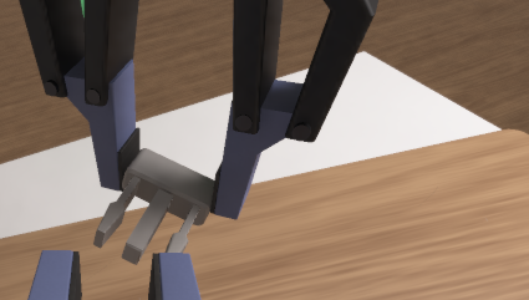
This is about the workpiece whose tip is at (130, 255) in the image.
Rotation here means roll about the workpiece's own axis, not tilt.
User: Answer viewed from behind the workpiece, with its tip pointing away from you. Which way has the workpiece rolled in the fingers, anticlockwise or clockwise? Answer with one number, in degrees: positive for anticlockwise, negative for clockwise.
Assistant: 16
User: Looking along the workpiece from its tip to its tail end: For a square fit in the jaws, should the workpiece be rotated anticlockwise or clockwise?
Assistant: Anticlockwise
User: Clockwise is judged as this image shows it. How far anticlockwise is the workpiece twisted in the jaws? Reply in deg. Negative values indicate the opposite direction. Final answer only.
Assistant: -16
